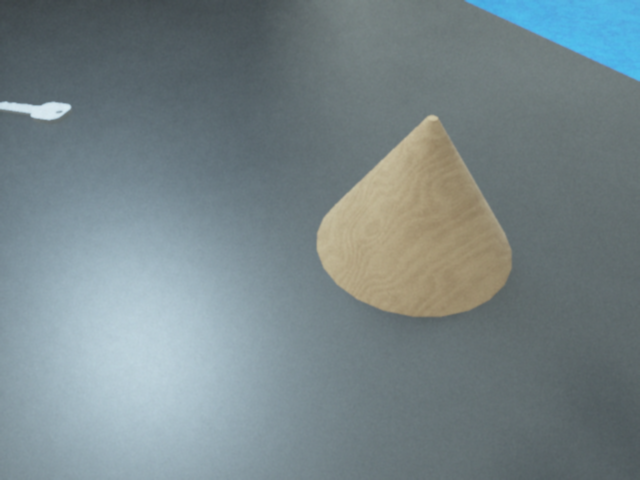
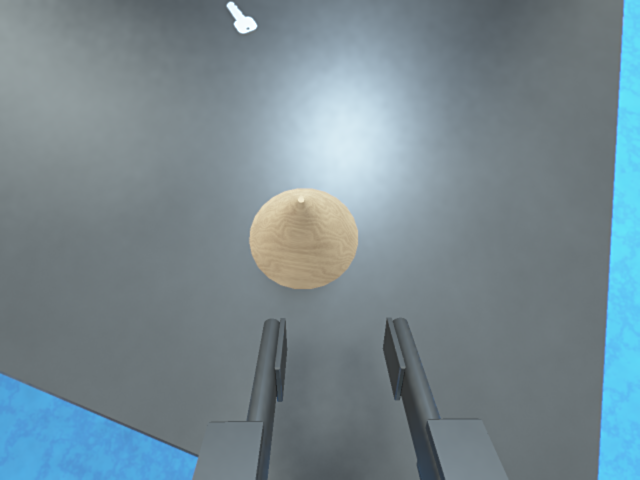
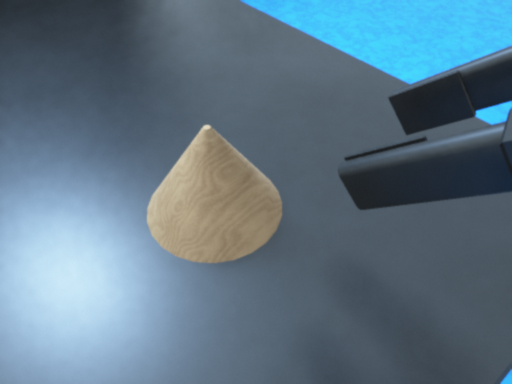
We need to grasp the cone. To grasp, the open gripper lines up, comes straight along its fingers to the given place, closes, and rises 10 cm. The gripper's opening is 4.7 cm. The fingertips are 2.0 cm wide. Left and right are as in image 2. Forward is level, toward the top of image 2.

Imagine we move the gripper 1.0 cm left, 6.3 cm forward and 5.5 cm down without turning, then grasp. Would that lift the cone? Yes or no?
No

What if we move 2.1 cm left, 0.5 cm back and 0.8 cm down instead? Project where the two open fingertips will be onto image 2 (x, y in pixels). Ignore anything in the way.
(245, 345) and (340, 344)

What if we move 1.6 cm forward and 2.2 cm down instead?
(290, 308) and (375, 308)

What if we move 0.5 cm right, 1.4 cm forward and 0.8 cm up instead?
(297, 300) and (396, 300)

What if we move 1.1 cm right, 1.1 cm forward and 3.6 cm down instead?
(309, 321) and (389, 320)

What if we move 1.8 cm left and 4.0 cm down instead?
(260, 340) and (341, 340)

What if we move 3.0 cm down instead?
(290, 339) and (374, 338)
